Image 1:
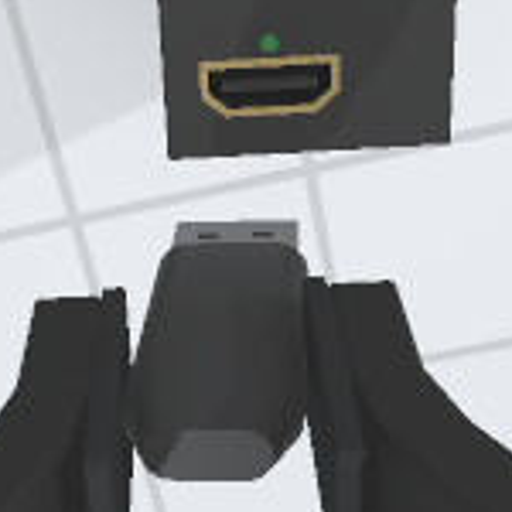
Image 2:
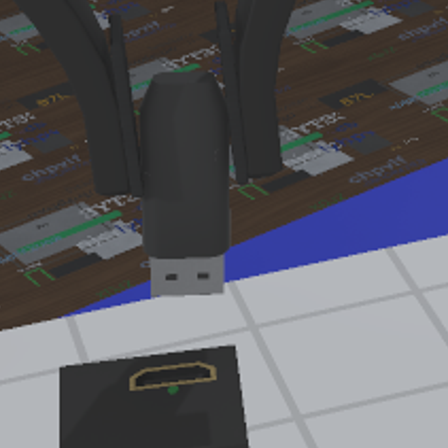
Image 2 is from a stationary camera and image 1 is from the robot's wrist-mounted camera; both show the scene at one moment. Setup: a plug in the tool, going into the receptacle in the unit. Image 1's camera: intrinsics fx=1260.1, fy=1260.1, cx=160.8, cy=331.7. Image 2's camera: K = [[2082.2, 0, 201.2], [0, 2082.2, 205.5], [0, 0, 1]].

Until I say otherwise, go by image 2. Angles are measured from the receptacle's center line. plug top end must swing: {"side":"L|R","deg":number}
{"side":"L","deg":5.8}
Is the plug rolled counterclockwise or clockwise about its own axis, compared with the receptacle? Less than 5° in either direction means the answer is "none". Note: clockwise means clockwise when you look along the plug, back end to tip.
none
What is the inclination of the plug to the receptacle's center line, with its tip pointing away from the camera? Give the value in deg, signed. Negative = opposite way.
0.0
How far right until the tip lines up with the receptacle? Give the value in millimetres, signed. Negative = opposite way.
-5.0
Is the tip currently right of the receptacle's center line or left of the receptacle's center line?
Right
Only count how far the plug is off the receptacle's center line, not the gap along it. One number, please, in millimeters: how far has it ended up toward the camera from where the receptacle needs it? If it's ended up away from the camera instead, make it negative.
-14.9 mm
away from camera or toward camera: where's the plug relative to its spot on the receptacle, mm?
away from camera, 14.9 mm
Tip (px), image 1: (238, 237)
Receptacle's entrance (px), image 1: (270, 86)
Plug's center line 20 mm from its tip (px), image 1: (226, 318)
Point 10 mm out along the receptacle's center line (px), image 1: (275, 114)
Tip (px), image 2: (187, 290)
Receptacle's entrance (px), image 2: (172, 375)
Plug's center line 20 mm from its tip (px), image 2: (185, 198)
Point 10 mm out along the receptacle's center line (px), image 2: (165, 330)
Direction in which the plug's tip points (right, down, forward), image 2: [0.01, 0.88, 0.47]
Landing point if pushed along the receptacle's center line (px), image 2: (192, 330)
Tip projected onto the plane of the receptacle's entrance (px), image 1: (235, 206)
